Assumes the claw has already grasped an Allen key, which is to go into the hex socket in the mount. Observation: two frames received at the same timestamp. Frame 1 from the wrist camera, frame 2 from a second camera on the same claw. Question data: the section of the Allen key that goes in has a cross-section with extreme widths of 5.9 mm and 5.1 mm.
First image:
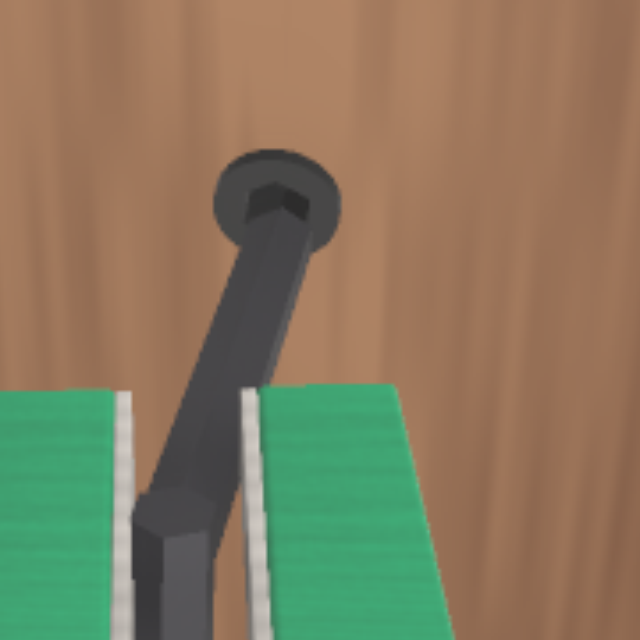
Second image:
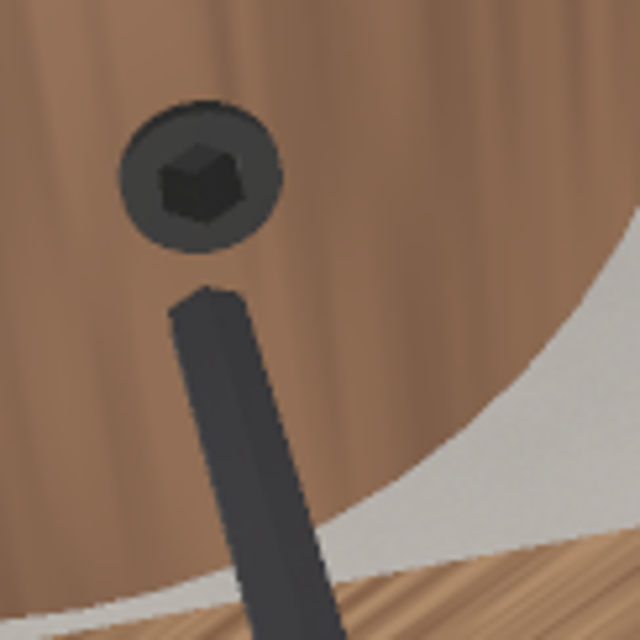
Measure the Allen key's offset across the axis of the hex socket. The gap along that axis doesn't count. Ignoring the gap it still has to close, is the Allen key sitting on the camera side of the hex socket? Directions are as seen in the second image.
No
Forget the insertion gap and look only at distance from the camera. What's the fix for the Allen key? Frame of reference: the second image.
Move it toward the camera.
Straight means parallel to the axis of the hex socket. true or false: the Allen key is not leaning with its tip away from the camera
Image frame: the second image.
true
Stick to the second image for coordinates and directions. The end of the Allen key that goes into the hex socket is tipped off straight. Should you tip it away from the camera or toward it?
away
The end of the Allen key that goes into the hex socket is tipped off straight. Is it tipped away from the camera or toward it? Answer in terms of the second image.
toward
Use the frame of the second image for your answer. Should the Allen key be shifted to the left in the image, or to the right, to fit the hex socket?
It should be shifted to the right.
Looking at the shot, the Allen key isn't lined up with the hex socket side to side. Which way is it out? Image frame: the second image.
Left
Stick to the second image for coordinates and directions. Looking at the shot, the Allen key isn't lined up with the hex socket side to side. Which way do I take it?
Right
